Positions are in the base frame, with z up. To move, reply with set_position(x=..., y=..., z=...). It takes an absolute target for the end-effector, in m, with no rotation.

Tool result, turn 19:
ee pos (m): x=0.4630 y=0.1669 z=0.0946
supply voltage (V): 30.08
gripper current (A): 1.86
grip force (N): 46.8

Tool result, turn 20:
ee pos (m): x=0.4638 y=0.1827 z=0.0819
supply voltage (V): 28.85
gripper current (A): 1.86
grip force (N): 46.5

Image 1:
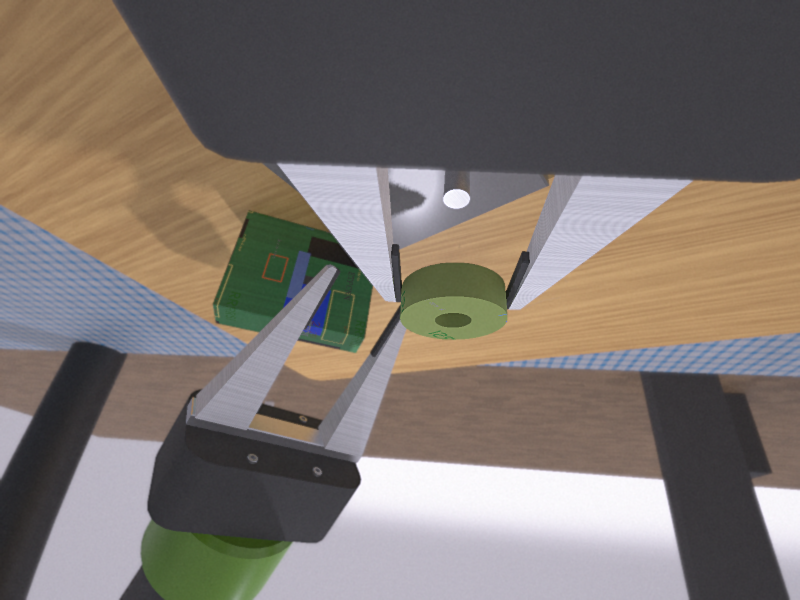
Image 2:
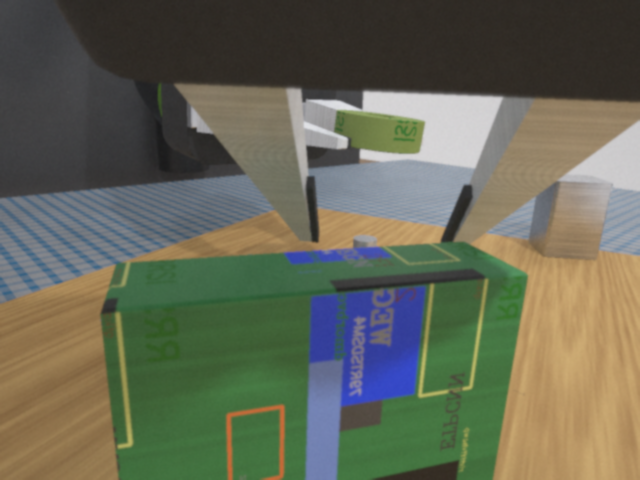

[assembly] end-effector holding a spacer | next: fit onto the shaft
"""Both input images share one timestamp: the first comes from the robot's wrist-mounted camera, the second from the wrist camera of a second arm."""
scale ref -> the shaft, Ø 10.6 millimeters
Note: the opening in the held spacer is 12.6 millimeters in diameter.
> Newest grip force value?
46.5 N

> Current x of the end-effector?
0.4638

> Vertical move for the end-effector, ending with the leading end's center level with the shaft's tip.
set_position(x=0.4638, y=0.1827, z=0.0406)

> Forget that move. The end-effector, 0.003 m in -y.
set_position(x=0.4638, y=0.1797, z=0.0819)
